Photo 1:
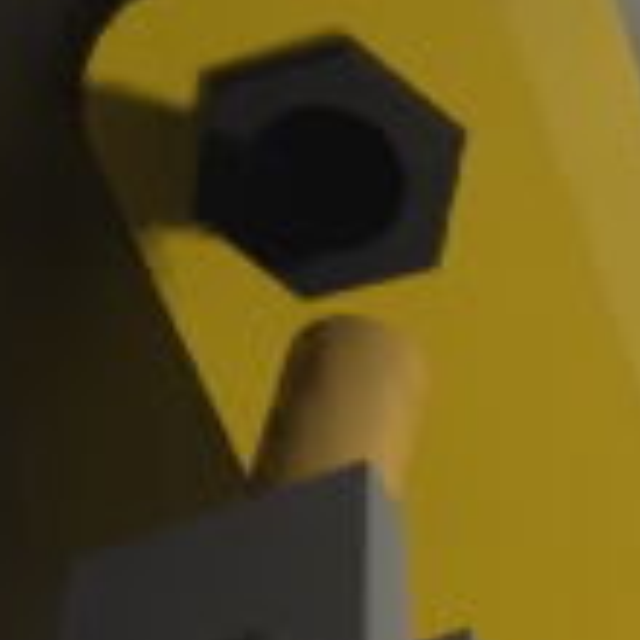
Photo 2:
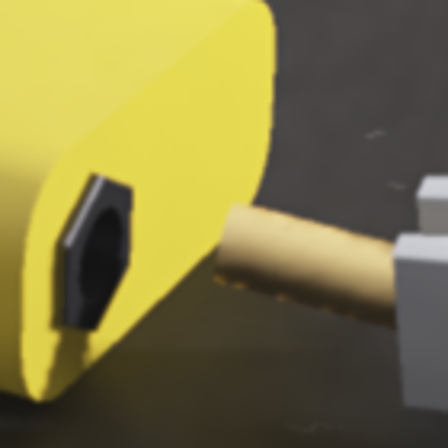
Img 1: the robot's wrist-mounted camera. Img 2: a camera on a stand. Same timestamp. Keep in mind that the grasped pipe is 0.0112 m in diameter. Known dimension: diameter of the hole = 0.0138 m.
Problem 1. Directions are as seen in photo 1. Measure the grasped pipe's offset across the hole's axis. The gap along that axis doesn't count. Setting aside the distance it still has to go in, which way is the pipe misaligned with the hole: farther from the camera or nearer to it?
Farther

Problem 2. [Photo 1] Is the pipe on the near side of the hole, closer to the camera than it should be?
No

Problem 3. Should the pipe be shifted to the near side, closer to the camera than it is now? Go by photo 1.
Yes

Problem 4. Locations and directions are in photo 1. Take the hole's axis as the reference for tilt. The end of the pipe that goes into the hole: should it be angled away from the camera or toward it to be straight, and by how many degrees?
Away from the camera, 11°

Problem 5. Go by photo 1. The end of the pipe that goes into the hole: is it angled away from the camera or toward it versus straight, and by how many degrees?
Toward the camera, 11°

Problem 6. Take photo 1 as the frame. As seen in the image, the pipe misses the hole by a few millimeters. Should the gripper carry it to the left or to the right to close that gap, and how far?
To the left, 7.2 mm
